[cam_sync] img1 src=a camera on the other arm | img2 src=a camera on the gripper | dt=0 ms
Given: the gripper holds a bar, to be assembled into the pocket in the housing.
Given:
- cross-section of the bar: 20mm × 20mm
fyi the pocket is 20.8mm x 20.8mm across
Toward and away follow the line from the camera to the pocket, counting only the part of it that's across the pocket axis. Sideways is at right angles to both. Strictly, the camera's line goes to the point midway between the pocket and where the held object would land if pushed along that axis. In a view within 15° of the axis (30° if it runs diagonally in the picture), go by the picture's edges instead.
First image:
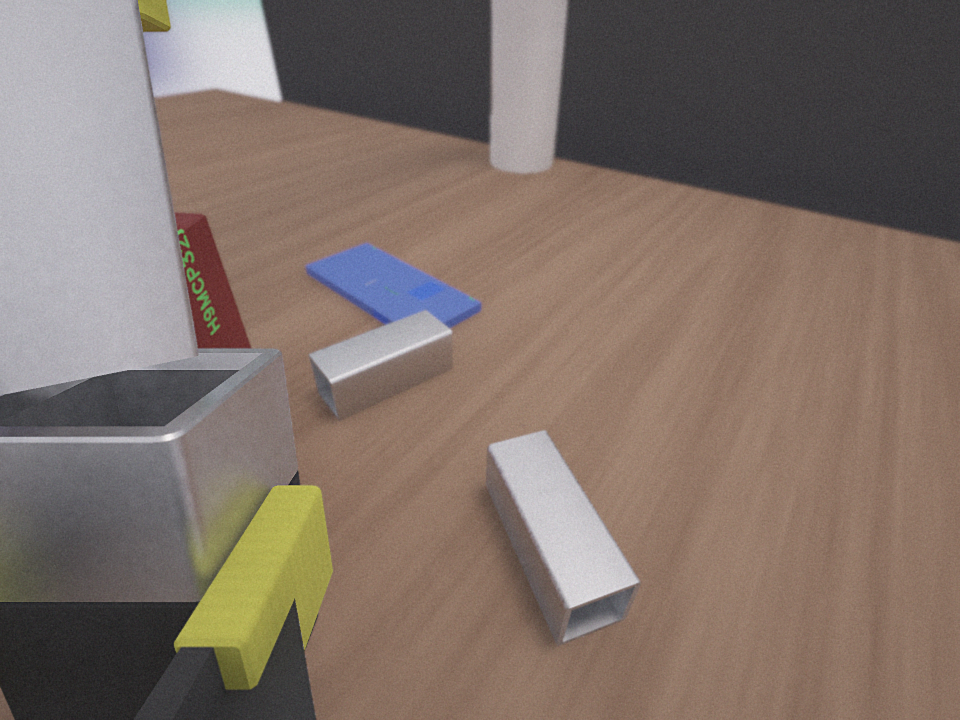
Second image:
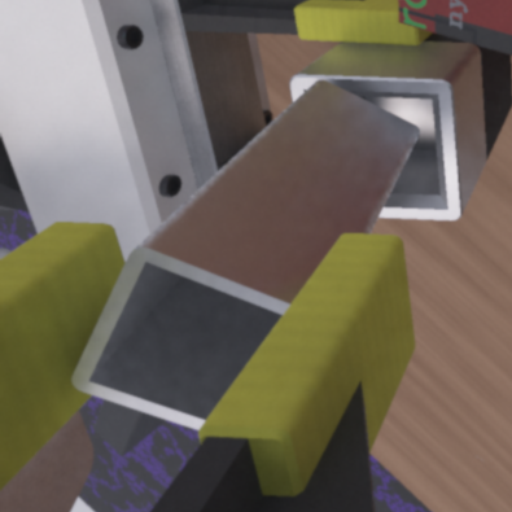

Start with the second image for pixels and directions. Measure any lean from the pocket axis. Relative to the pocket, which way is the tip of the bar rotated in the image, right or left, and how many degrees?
Left, 4 degrees
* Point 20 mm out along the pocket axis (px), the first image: (86, 223)
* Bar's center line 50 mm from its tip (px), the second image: (202, 347)
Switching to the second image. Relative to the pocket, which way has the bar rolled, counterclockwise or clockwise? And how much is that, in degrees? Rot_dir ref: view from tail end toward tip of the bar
Clockwise, 31°
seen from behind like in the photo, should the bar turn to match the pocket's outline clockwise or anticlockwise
anticlockwise
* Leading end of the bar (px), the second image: (347, 147)
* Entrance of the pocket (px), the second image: (378, 151)
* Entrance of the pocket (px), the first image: (126, 383)
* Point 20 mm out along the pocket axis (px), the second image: (330, 212)
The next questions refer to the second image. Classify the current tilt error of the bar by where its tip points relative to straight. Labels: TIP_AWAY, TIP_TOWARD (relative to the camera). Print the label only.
TIP_AWAY
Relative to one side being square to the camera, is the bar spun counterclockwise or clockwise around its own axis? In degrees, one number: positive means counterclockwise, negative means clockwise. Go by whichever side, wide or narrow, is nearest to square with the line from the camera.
6
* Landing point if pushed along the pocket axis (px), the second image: (355, 138)
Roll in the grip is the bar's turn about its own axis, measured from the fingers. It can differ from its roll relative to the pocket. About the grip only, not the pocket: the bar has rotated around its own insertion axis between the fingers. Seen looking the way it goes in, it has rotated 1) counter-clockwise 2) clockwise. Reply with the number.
2
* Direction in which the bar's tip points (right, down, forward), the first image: [0.05, 0.98, 0.21]
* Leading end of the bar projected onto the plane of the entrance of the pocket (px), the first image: (82, 395)
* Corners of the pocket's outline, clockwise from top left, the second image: (315, 99), (428, 103), (437, 201), (331, 196)
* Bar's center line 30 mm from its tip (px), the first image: (11, 92)
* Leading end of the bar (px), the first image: (74, 366)
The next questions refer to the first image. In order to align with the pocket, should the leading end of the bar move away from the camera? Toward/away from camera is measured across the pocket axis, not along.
Yes
